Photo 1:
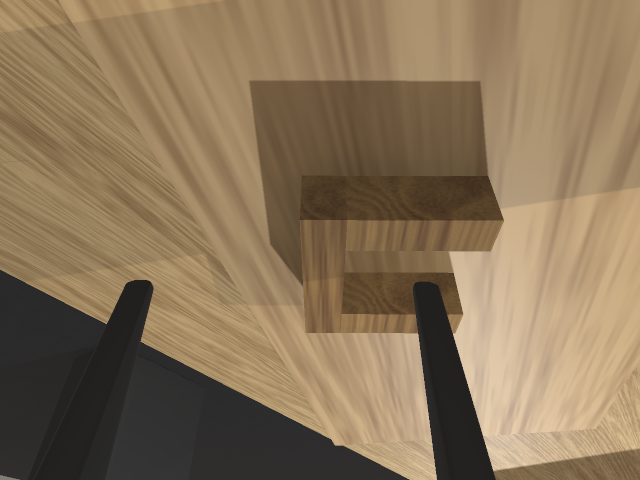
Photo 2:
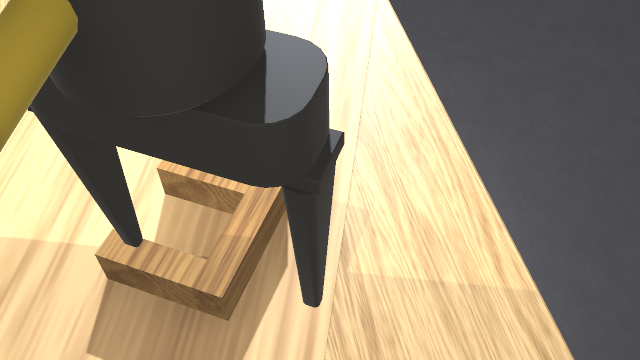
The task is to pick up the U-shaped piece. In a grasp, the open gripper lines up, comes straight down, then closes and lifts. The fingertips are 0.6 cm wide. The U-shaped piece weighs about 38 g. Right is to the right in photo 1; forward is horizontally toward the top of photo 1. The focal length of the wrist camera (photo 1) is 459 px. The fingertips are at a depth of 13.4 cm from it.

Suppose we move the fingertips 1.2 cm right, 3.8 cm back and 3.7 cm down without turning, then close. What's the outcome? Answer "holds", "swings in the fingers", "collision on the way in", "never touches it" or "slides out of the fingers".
holds

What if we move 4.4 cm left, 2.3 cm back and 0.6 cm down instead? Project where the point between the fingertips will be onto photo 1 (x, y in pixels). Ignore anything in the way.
(157, 310)

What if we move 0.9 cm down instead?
(284, 260)
